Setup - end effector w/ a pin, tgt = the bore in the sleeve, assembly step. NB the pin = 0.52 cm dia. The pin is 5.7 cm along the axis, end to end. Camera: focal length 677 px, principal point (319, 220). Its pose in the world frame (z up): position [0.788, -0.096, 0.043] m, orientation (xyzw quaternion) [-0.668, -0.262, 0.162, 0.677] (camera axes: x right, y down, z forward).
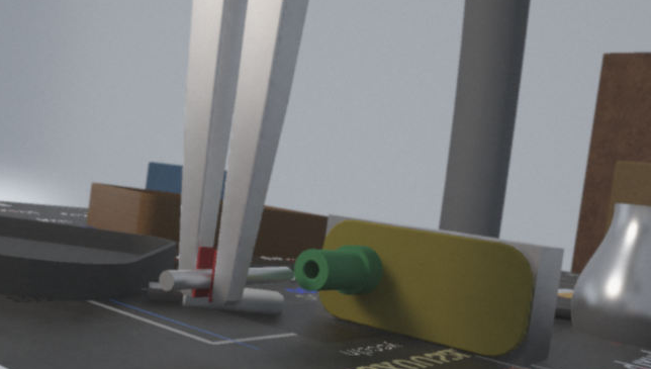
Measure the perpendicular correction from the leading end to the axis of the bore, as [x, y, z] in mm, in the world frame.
[5.6, 0.0, 2.4]

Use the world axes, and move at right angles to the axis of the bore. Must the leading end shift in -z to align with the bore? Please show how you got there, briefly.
Move down in the image ≈ -1.4 mm, along [0.18, 0.00, -0.98]
Move away from the camera ≈ -5.9 mm, along [-0.98, 0.00, -0.18]
z: -1.4 × -0.98 + -5.9 × -0.18 = 2.4 mm
So: No

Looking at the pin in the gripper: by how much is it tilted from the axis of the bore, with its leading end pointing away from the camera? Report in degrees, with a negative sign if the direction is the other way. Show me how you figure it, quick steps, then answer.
Leading end at (291, 274)
50 mm back along its center line: (185, 279)
If it were straight, that would be at (177, 276)
The difference has a component of 8.3 px towards the camera
At about 2.68 px/mm, that's 8.3 / 2.68 = 3.1 mm
Its tail end leans asin(3.1 / 50) = 4° that way, so its leading end points away from the camera
So: 4

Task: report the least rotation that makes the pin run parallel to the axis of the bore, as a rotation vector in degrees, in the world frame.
[0, 0, -4]

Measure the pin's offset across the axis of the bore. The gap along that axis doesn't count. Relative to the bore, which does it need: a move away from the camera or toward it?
toward

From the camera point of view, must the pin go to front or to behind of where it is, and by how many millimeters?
To front, 5.9 mm
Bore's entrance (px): (311, 270)
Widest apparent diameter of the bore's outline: 18 px
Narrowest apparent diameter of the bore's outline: 15 px
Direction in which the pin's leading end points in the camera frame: [0.52, 0.04, 0.85]
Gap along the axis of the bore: 2.9 mm
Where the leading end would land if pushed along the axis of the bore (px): (296, 274)
